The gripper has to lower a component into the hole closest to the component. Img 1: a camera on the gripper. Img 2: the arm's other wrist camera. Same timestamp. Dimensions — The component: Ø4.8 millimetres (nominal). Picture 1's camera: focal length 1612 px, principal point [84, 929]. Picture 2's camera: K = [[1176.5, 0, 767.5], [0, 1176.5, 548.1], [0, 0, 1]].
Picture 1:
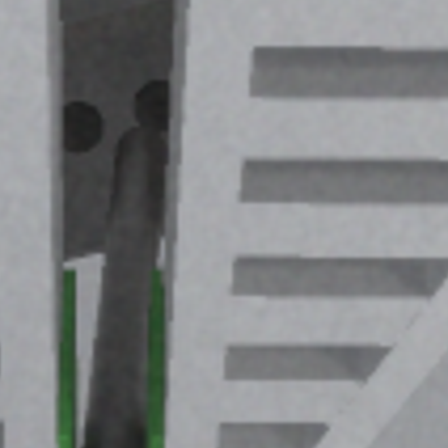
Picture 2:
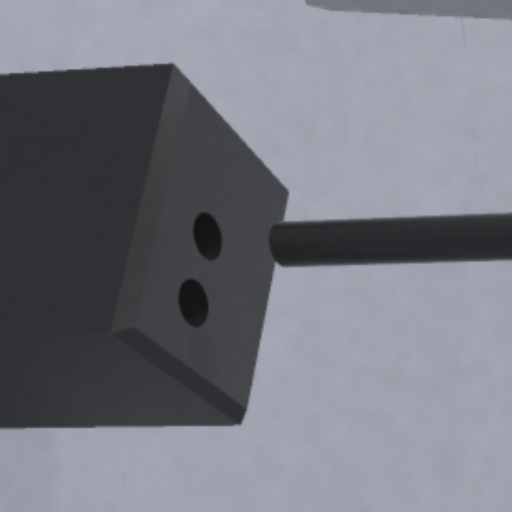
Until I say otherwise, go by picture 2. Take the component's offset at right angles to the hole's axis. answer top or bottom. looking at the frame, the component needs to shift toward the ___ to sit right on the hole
top
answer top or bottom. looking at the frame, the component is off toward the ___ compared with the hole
bottom
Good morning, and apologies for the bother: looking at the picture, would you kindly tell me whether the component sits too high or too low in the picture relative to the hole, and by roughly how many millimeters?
Too low, by 1 mm
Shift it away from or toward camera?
Away
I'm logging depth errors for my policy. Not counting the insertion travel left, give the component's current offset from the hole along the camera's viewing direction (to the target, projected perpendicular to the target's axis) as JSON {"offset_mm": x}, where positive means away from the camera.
{"offset_mm": -1}
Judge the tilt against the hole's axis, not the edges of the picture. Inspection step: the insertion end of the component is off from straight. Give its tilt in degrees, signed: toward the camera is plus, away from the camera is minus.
-3.4°
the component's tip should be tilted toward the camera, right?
yes
